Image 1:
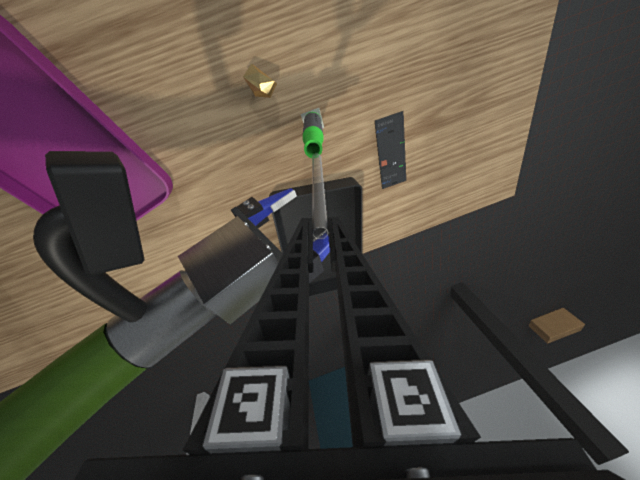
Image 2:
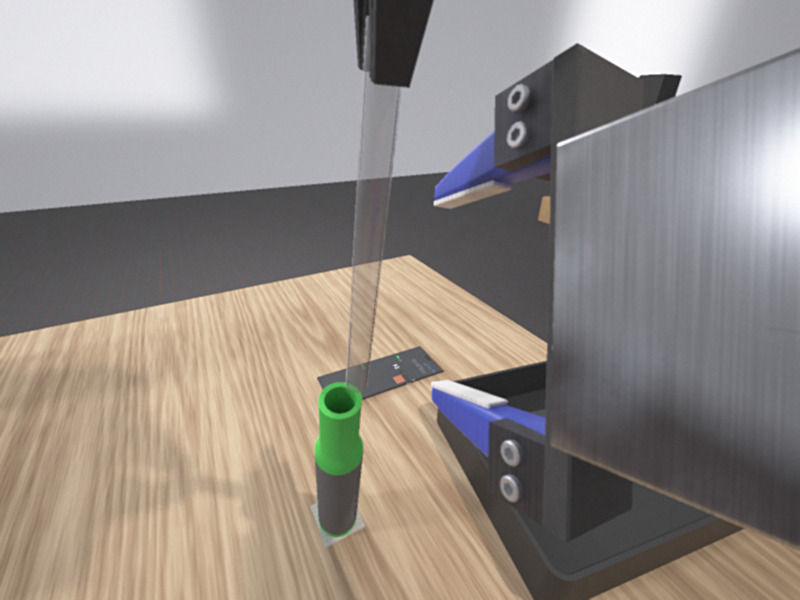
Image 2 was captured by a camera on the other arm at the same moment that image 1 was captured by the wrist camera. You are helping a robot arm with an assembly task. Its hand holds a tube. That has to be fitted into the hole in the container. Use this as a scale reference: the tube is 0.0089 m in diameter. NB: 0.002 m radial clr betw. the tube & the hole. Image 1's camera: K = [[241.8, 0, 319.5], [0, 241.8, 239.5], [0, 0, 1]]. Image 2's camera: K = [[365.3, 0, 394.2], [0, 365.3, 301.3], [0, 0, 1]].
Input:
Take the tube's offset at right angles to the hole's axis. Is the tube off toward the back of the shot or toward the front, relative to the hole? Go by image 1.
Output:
Toward the back
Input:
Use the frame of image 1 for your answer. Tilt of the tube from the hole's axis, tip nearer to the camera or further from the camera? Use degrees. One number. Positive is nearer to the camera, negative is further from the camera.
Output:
0.8
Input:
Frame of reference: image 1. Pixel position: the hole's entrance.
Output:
(313, 149)
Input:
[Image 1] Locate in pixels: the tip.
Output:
(316, 158)
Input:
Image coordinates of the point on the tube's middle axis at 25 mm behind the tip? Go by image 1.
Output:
(317, 168)
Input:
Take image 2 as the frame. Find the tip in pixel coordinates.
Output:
(356, 384)
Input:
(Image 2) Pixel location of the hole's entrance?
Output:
(340, 399)
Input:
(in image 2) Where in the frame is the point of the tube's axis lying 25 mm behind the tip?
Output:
(360, 340)
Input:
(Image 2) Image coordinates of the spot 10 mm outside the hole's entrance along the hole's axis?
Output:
(340, 384)
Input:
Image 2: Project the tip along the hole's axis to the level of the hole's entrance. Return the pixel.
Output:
(356, 391)
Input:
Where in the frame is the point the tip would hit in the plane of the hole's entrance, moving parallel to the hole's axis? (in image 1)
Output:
(316, 156)
